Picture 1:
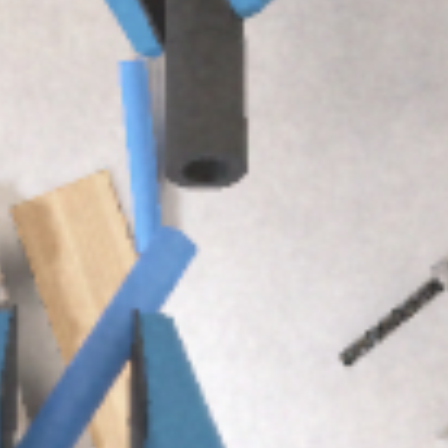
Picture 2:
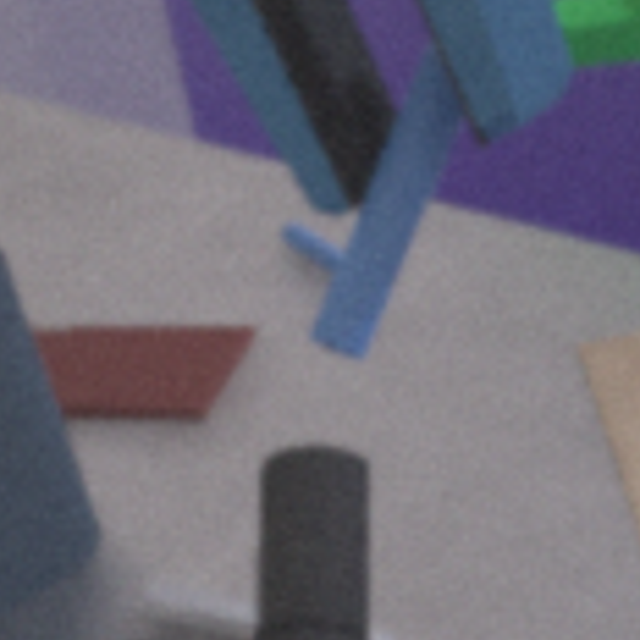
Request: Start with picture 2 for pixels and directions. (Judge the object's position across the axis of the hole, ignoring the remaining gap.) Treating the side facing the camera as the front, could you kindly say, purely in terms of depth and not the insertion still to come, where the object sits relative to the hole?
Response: In front of it

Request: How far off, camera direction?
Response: 4.7 mm too close to the camera.

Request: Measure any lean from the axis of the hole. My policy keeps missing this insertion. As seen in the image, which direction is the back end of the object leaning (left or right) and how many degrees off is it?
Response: Right, 22 degrees

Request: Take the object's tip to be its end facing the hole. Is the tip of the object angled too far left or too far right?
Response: Too far left

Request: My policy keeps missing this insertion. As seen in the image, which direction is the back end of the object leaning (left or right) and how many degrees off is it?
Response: Right, 22 degrees

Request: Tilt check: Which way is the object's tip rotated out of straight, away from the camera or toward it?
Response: The tip is rotated 21° away from the camera.

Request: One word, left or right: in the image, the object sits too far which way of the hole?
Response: right

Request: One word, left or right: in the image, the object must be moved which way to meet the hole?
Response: left

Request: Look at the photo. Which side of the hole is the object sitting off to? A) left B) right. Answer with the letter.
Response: B
